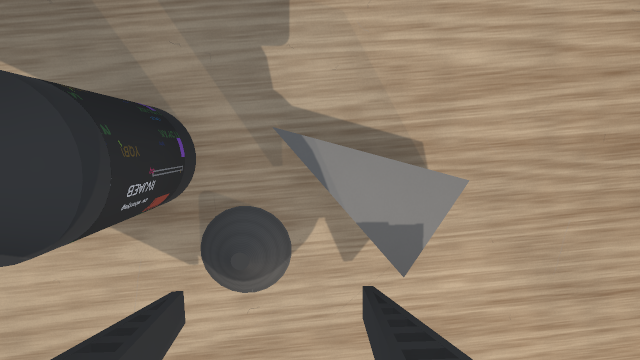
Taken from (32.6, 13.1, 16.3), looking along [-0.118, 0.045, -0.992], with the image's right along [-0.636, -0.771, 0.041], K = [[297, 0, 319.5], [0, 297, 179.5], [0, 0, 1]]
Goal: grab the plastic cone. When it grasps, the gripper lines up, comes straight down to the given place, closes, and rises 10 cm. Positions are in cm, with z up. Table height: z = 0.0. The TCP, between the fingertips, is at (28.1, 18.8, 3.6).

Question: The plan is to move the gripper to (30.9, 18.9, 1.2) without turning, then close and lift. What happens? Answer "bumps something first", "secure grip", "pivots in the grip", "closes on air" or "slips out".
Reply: slips out

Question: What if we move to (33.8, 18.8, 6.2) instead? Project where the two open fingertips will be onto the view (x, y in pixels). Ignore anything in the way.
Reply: (36, 227) and (274, 223)

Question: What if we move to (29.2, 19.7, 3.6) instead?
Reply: (151, 301) and (331, 296)

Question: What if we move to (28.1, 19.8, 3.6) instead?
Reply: (168, 320) and (346, 315)

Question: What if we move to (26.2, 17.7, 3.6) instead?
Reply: (232, 321) and (407, 316)

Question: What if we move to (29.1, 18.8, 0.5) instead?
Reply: (193, 262) and (340, 259)

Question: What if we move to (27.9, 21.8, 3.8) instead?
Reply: (135, 353) and (314, 347)

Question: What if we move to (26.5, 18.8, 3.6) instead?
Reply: (208, 332) and (383, 326)

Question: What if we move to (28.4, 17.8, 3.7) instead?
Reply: (196, 289) and (375, 284)
